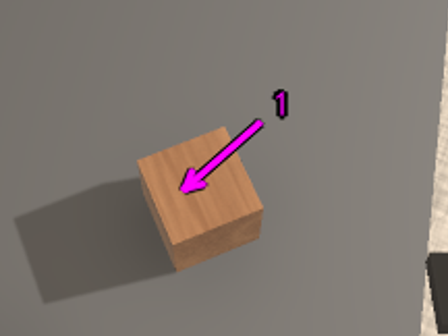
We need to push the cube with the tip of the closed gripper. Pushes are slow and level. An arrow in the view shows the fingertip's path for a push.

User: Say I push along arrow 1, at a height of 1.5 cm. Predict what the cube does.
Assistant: It slides, and turns counterclockwise by about 40° (seen from above).
